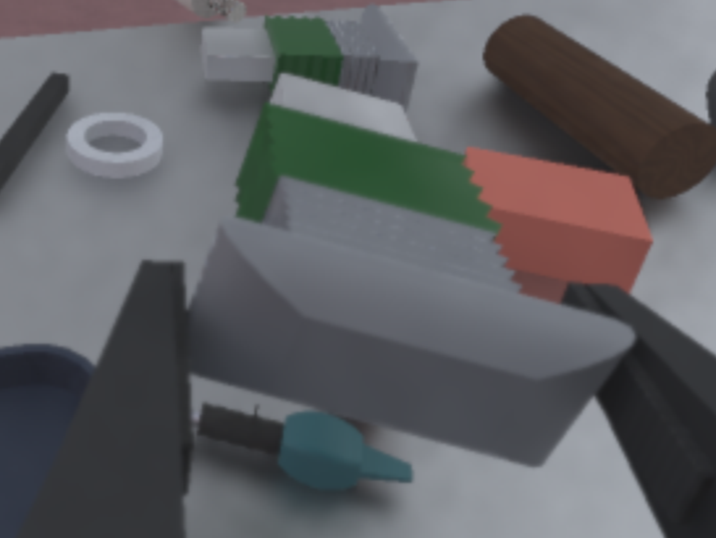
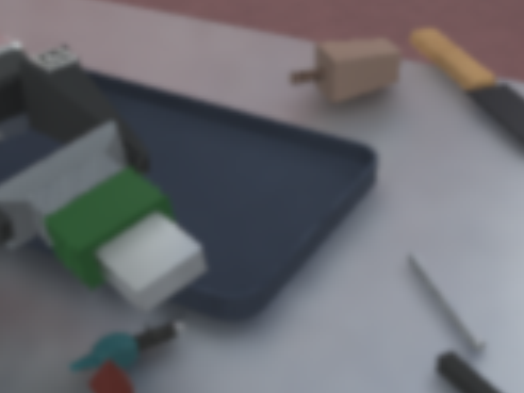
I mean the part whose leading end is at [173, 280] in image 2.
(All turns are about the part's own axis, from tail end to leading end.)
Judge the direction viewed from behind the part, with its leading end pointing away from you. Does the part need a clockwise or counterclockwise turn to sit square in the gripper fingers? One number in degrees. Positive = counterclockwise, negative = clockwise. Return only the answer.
11

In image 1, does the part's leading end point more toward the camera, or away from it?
away
